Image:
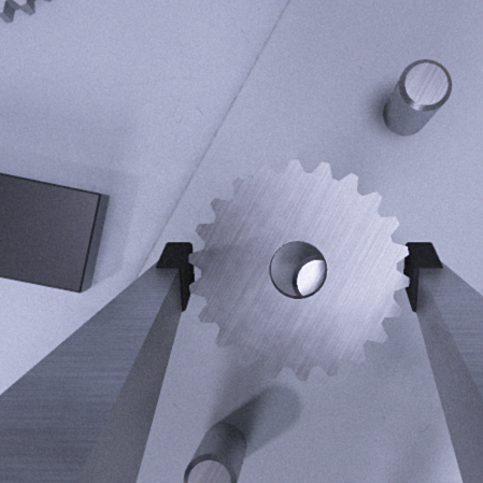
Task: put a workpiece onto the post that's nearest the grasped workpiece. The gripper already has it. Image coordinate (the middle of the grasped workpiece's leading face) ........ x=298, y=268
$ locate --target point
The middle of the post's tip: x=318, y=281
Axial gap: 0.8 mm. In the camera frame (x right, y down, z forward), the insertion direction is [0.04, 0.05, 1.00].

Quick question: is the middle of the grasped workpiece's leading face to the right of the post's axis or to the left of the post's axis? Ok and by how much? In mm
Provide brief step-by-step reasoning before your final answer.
Leading end at x=298, y=268, post at x=318, y=281
Gap along the axis ≈ 0.8 mm
Pushed straight on, it lands at x=298, y=268
Its miss has a component of 20.6 px to the left
Scale that way ≈ 4.02 px/mm
Offset = 20.6 / 4.02 = 5.1 mm
Answer: left, 5.1 mm

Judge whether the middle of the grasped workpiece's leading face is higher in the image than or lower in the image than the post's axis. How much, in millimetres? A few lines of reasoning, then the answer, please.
Leading end at x=298, y=268, post at x=318, y=281
Gap along the axis ≈ 0.8 mm
Pushed straight on, it lands at x=298, y=268
Its miss has a component of 12.7 px toward the top of the picture
Scale that way ≈ 4.02 px/mm
Offset = 12.7 / 4.02 = 3.2 mm
Answer: higher, 3.2 mm

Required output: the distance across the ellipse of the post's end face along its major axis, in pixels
43 px

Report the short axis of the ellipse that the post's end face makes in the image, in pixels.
42 px

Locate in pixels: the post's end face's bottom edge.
x=318, y=303

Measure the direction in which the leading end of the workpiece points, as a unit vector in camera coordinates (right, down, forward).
[0.04, 0.03, 1.00]

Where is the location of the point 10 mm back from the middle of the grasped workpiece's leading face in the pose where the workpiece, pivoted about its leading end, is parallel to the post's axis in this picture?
x=298, y=269
